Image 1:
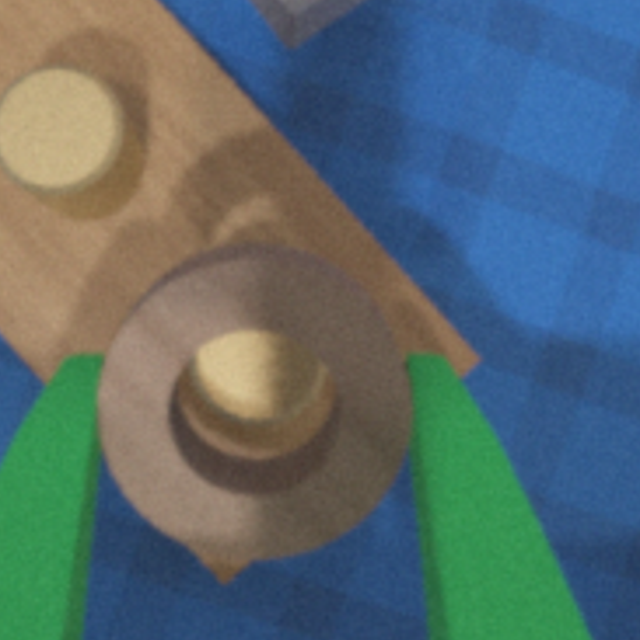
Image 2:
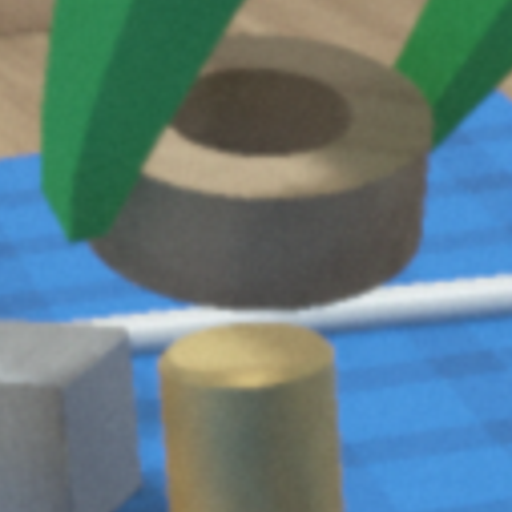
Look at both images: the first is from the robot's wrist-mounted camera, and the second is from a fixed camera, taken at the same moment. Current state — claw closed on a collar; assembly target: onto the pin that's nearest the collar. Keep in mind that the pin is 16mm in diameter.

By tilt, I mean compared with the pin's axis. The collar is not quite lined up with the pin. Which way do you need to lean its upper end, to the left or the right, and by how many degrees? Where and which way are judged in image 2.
To the left, 6.4°

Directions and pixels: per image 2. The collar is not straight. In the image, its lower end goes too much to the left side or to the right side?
left

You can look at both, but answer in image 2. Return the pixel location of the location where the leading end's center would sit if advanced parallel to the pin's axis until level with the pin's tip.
(259, 355)

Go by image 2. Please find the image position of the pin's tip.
(245, 347)

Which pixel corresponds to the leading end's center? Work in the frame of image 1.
(256, 384)

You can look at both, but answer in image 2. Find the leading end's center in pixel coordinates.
(250, 226)

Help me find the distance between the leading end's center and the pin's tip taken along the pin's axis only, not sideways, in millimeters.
12 mm

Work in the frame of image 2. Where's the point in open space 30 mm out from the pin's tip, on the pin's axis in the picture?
(222, 19)

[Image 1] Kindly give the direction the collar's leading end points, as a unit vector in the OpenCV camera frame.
[0.01, -0.25, 0.97]

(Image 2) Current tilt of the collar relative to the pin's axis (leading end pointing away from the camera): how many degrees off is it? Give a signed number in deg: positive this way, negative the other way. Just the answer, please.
12.6

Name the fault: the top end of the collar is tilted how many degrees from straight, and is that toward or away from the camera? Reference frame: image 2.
12.6 degrees toward the camera

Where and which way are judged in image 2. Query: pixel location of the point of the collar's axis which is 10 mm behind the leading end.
(256, 125)

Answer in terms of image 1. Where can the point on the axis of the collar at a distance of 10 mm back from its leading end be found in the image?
(254, 411)

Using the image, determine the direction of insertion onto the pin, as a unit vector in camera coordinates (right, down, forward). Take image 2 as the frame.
[0.10, 0.92, 0.39]

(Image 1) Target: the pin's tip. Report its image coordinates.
(258, 357)

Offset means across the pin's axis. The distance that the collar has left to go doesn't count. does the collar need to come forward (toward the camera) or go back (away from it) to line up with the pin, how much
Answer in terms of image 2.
back, 3 mm

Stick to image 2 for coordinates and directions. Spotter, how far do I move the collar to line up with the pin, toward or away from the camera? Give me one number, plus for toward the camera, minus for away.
-3 mm

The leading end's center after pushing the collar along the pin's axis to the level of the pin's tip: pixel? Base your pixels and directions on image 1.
(256, 381)
